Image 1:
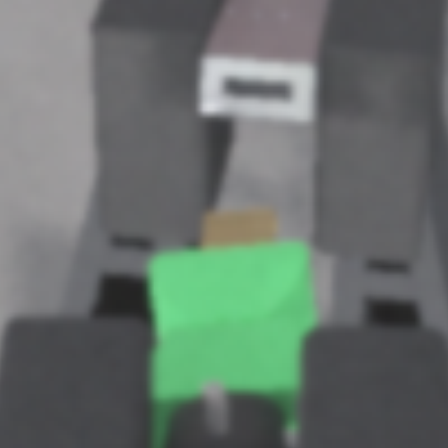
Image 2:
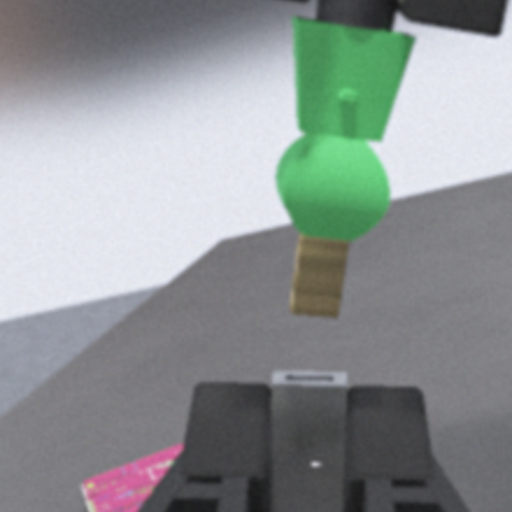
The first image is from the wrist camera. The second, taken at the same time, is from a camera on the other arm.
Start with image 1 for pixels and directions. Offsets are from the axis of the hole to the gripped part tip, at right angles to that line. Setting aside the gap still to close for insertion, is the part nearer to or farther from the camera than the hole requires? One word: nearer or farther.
farther
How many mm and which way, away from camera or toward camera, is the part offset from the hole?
7.2 mm away from the camera.
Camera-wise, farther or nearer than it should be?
Farther
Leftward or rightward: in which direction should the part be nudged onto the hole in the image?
Leftward
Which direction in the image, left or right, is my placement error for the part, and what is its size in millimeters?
Right, 2.3 mm
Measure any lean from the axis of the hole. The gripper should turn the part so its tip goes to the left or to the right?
So the tip goes to the right.
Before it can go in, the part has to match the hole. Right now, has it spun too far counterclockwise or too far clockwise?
counterclockwise
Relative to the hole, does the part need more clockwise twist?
Yes.
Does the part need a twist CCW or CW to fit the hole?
It needs an 8° twist CW.
